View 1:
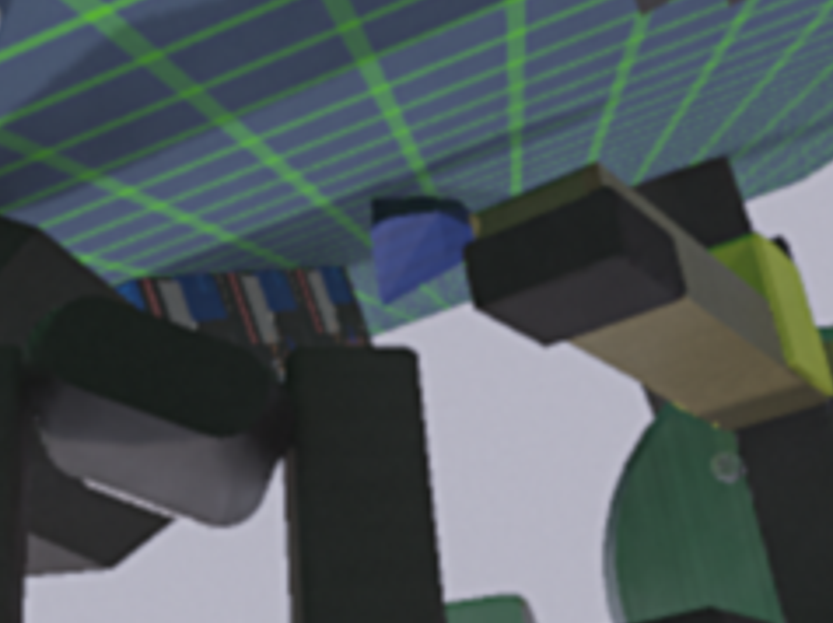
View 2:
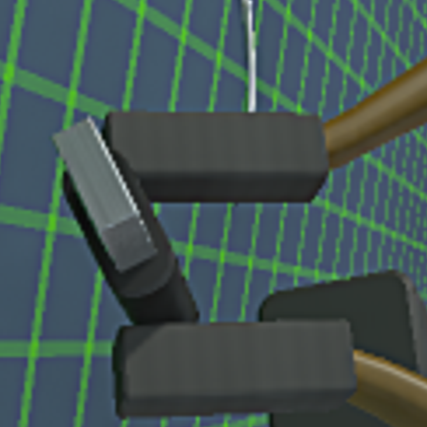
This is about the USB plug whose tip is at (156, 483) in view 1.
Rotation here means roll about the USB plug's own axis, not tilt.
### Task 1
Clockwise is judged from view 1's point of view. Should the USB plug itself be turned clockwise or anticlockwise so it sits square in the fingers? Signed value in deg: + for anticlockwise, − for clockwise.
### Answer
21
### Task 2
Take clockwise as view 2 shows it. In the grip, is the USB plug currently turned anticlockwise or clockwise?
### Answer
Anticlockwise
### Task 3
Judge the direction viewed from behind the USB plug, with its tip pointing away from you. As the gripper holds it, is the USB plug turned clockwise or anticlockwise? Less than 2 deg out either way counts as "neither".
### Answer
Clockwise
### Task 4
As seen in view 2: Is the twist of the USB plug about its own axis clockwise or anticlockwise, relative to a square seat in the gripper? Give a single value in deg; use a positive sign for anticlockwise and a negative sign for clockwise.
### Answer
21
